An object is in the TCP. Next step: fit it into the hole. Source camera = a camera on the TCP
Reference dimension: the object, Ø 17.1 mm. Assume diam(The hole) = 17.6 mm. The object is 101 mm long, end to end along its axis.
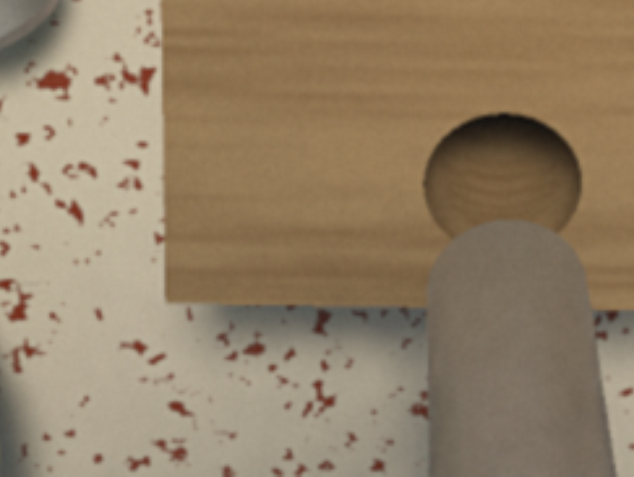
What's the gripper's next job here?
Shift the object 6.4 mm to the near side. Then slide it straight in.

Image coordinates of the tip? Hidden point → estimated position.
(506, 281)

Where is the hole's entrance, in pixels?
(502, 184)

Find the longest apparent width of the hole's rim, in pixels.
159 px

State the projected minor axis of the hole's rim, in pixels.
141 px

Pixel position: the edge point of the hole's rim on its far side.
(504, 254)

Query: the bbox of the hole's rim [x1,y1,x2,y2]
[423, 112, 581, 254]

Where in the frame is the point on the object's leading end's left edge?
(445, 284)

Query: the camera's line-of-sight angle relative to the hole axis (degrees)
29°

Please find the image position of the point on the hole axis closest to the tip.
(503, 227)

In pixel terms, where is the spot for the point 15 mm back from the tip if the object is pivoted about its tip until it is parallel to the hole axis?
(508, 363)

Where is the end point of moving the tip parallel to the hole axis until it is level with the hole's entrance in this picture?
(505, 236)

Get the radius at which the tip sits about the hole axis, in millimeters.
6.4 mm
